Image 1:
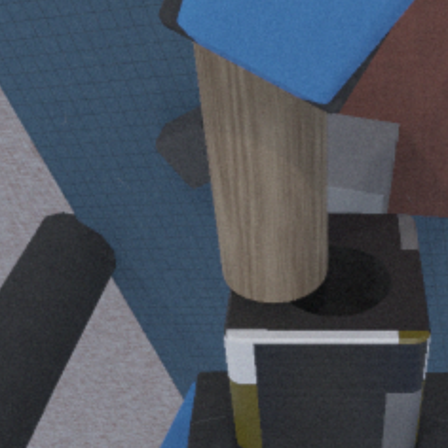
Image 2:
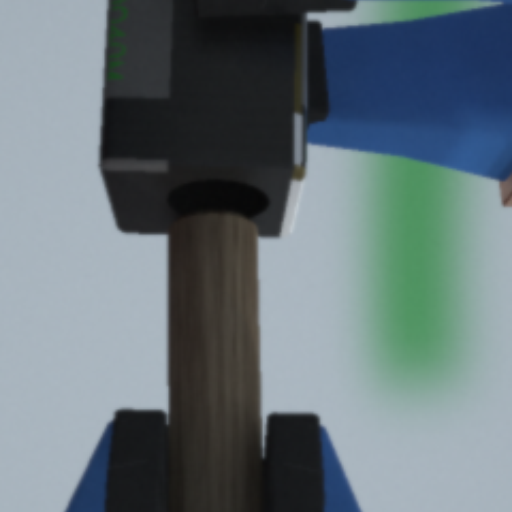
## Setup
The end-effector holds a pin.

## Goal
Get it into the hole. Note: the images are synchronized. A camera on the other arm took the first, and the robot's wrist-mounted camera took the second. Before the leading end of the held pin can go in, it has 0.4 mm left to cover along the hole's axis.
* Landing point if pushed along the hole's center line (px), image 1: (275, 275)
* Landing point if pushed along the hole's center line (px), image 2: (212, 222)
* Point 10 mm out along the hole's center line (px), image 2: (216, 267)
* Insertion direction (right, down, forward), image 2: [0.02, -0.98, 0.20]
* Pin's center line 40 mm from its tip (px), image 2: (215, 483)
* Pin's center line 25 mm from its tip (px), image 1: (264, 100)
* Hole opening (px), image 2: (218, 201)
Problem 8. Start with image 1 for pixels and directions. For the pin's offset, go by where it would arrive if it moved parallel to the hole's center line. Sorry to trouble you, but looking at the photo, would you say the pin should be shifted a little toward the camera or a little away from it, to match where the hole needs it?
toward
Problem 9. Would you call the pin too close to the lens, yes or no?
No
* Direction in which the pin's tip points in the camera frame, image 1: [-0.01, 0.70, 0.72]
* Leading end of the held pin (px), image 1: (275, 273)
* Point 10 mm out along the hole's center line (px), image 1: (335, 217)
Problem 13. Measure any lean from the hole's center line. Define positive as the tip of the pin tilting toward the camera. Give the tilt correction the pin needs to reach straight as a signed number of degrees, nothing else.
2
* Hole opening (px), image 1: (334, 279)
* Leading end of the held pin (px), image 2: (212, 224)
